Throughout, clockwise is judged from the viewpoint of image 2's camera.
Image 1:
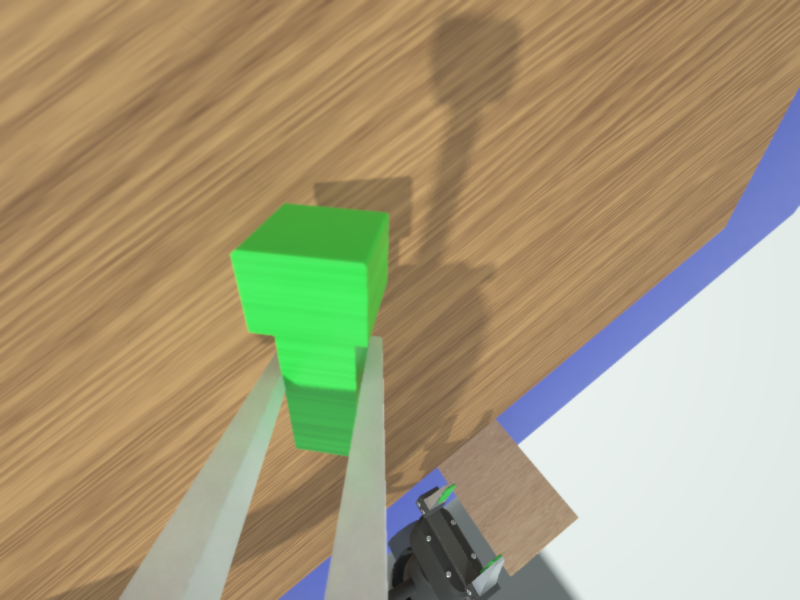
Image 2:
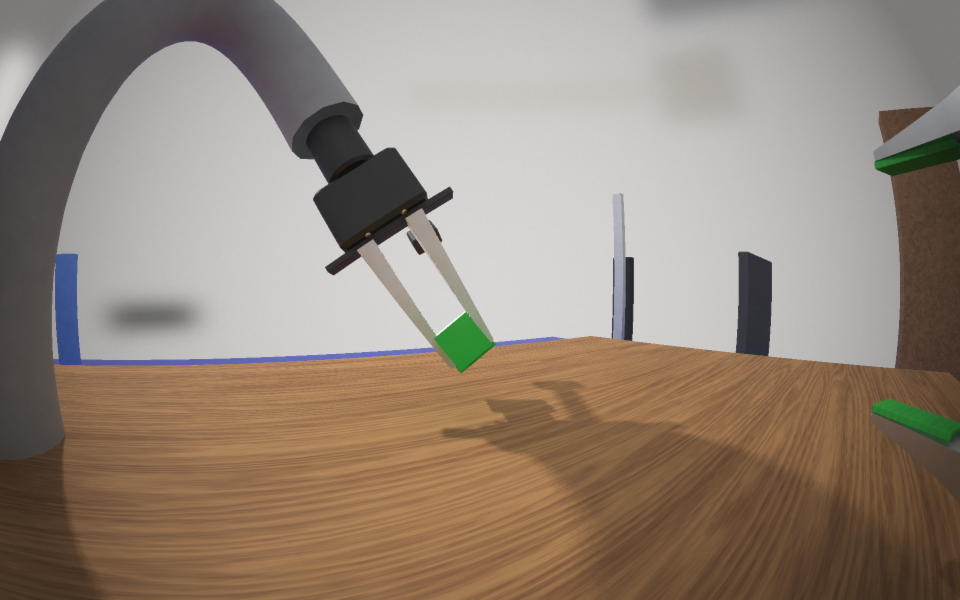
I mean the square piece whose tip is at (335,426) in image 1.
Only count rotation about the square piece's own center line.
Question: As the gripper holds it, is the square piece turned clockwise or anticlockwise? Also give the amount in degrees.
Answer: anticlockwise, 6°
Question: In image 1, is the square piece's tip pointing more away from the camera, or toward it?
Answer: away
